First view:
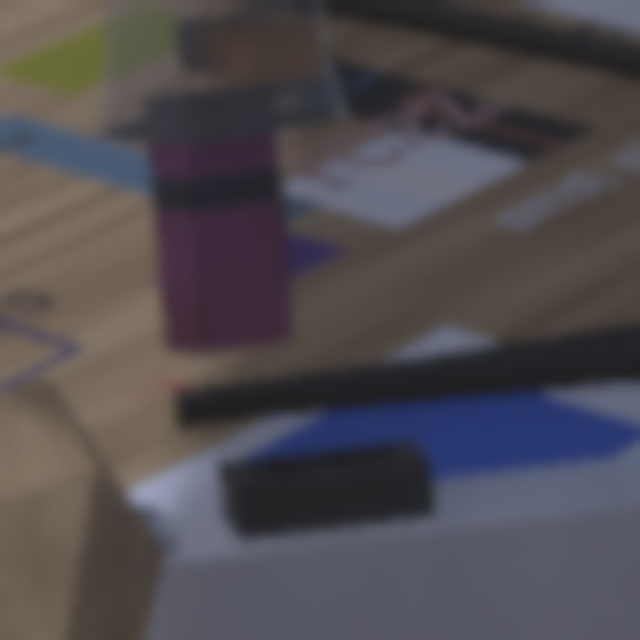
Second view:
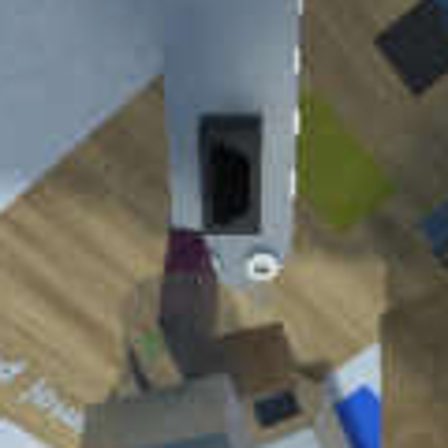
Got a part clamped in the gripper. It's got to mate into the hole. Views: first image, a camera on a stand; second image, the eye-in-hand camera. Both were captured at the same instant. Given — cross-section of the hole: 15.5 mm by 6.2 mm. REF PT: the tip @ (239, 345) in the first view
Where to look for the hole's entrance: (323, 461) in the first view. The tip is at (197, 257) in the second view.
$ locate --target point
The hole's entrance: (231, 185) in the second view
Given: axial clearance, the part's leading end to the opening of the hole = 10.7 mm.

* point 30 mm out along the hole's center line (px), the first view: (295, 140)
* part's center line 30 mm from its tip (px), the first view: (213, 19)
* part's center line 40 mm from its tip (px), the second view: (181, 439)
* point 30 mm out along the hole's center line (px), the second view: (227, 301)
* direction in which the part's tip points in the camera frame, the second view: [0.01, -0.62, 0.78]
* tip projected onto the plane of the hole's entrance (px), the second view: (200, 219)
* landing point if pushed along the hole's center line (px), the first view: (249, 457)

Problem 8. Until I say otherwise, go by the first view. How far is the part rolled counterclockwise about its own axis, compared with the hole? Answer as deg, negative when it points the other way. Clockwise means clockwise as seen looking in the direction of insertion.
17

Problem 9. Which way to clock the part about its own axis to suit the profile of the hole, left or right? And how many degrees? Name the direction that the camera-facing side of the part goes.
left, 17 deg

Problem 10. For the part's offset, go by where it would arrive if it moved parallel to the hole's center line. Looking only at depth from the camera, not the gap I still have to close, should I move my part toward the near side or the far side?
Toward the near side.
